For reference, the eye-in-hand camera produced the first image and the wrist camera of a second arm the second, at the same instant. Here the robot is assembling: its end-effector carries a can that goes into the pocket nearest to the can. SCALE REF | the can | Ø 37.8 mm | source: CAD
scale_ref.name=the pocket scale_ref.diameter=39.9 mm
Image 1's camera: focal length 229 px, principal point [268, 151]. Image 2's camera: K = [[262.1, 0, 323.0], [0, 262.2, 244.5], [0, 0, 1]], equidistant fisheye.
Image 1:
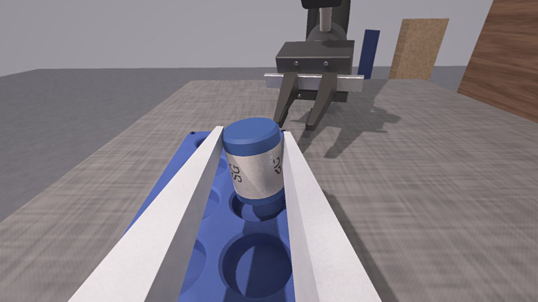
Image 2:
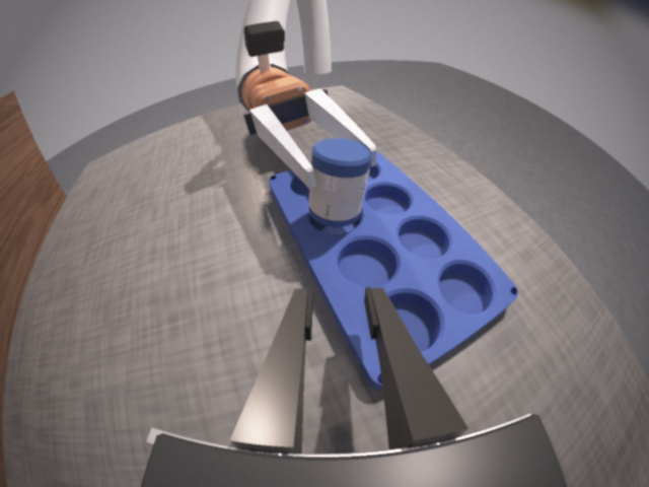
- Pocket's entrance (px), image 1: [258, 199]
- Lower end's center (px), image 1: [261, 189]
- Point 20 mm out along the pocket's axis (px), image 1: [257, 177]
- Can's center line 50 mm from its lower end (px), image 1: [249, 129]
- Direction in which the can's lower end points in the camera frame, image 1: [0.14, 0.86, 0.49]
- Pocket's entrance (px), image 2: [335, 213]
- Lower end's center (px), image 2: [334, 211]
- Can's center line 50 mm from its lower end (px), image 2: [342, 150]
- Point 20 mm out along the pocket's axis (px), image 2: [334, 193]
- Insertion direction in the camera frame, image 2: [0.04, 0.66, 0.75]
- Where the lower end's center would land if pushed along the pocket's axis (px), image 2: [334, 218]
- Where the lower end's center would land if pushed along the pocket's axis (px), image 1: [261, 196]
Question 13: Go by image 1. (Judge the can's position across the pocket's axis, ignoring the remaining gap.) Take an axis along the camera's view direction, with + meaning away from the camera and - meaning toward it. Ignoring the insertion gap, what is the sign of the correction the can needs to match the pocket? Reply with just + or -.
-
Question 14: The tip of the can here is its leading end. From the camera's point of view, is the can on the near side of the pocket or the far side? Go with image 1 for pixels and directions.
The far side.
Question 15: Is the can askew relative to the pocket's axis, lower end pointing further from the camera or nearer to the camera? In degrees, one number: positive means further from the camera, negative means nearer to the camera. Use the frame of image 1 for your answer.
0
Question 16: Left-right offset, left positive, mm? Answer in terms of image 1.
-2.7 mm
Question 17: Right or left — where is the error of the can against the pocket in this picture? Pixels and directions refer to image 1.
Right
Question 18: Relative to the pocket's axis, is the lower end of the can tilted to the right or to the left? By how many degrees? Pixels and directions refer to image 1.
Right, 7°
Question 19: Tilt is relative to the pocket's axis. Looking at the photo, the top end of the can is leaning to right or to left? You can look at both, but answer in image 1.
left
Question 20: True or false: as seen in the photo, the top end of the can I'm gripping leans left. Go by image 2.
False
